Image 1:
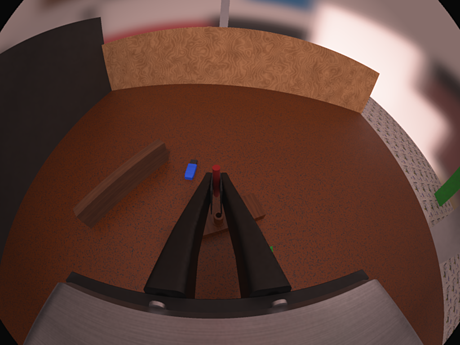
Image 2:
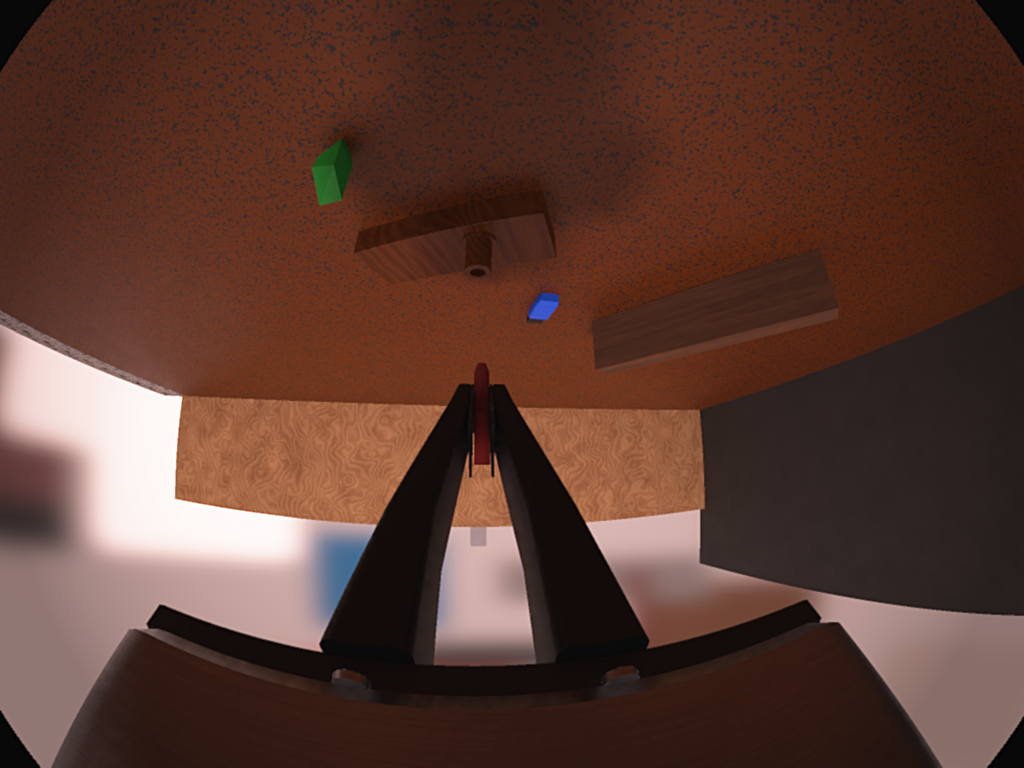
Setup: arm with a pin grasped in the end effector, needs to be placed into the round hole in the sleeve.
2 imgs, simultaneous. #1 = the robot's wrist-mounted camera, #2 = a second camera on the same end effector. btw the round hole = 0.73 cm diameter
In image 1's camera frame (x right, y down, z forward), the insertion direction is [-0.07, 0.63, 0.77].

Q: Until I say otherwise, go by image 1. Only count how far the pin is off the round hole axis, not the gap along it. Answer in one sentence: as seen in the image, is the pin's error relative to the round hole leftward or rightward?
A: Its error is leftward.

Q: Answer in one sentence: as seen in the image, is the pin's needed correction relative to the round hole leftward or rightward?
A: Its needed correction is rightward.
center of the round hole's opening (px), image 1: (218, 215)
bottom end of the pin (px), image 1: (216, 195)
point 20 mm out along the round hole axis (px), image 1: (218, 207)
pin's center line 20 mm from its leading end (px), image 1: (216, 183)
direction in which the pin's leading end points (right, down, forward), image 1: [-0.06, 0.64, 0.77]
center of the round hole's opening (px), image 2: (477, 272)
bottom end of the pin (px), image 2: (481, 363)
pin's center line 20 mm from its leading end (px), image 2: (481, 411)
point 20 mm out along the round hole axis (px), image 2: (476, 312)
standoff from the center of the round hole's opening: 43.3 mm
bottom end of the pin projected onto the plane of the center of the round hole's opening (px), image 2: (483, 273)
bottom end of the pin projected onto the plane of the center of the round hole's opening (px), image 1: (216, 214)
